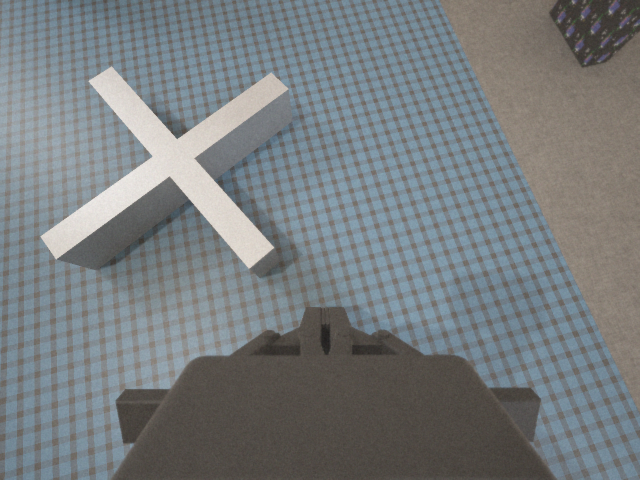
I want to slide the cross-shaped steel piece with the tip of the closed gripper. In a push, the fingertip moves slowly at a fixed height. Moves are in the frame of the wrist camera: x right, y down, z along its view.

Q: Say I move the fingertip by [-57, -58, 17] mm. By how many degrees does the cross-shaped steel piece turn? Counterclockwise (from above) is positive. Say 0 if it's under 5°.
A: 0
